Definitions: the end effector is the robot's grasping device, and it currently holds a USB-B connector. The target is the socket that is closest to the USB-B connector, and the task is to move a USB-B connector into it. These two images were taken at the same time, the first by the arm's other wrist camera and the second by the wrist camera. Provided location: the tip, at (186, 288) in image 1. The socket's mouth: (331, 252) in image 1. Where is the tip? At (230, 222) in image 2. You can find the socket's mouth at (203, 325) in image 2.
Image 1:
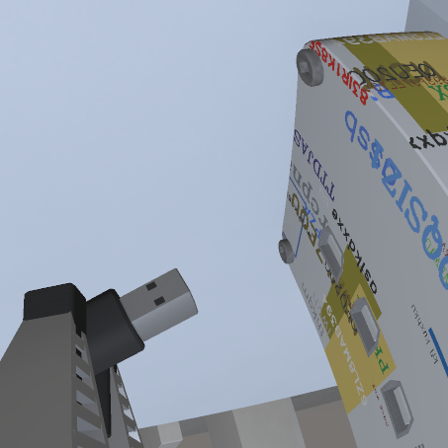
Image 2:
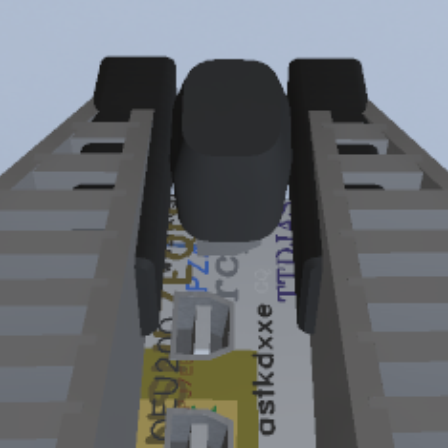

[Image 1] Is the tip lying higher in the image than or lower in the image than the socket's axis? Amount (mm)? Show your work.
Tip at (186, 288), socket at (331, 252)
Gap along the axis ≈ 30.2 mm
Pushed straight in, it lands at (331, 248)
Its miss has a component of 3.6 px toward the top of the picture
Scale that way ≈ 5.2 px/mm
Offset = 3.6 / 5.2 = 0.7 mm
=> higher, 0.7 mm
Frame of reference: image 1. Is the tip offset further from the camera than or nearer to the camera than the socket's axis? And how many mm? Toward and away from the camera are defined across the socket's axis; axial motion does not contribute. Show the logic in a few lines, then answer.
Image 1: tip at (186, 288), socket at (331, 252)
Image 2: tip at (230, 222), socket at (203, 325)
Let g be the gap along the axis, d the offset away from image 1's camera, and s the offset downward in image 1
s ≈ -0.7 mm
In image 1 it looks 27.5 mm out along the axis: 0.92 g + 0.39 d = 27.5
In image 2 it looks 0.9 mm across the axis (right is positive): -0.94 d - 0.35 s = 0.9
Solving: g = 30.2 mm, d = -0.7 mm
=> nearer, 0.7 mm
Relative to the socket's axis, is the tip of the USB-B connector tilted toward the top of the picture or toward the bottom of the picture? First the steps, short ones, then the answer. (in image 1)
Tip at (186, 288)
20 mm back along its center line: (92, 337)
If it were straight, that would be at (84, 317)
The difference has a component of 21.6 px toward the bottom of the picture
At about 5.27 px/mm, that's 21.6 / 5.27 = 4.1 mm
Its back end leans asin(4.1 / 20) = 12° that way, so its tip points toward the top of the picture
=> up
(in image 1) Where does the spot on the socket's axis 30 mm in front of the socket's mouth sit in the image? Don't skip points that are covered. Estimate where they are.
(188, 291)
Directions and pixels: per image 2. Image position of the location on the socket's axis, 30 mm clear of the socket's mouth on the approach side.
(221, 224)
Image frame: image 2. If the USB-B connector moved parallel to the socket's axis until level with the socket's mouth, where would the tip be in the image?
(209, 323)
